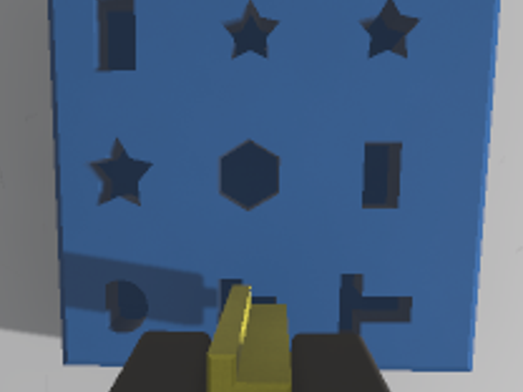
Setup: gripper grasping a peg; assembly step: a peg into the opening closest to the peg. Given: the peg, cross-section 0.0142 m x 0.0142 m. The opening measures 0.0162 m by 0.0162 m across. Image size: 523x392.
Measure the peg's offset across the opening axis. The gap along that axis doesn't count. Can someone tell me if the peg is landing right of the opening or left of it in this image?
It's landing right of it.
